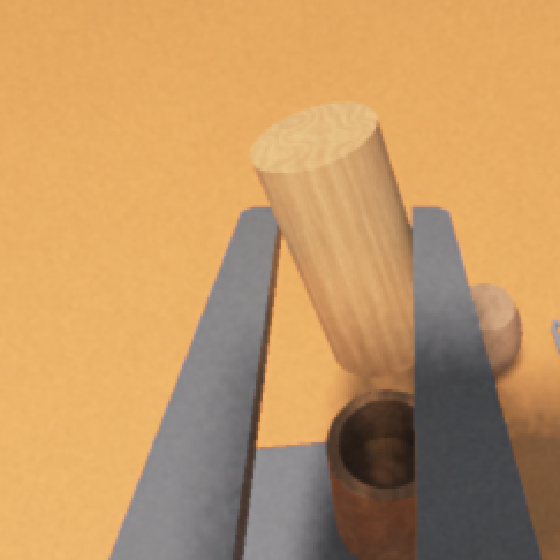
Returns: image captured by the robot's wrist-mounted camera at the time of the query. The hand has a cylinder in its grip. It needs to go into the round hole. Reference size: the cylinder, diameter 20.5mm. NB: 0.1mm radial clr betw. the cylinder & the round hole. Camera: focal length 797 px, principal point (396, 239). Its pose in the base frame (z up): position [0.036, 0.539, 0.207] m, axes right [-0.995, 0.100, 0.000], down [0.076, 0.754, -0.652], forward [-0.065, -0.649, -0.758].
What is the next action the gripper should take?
Tilt the cylinder's back end 14 deg right and 14 deg towards the camera, pivoting on its tip. Move the cylinder 3.9 mm towards the camera. Then push it straight in.

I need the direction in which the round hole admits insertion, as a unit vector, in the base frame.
[0.00, 0.00, -1.00]

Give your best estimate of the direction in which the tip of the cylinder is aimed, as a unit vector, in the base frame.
[-0.23, 0.25, -0.94]
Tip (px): (386, 335)
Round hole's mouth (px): (386, 442)
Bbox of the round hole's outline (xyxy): [338, 399, 434, 488]
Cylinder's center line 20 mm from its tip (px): (355, 252)
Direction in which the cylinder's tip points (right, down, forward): [0.25, 0.78, 0.57]
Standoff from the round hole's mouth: 34.9 mm
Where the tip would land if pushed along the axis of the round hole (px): (387, 425)
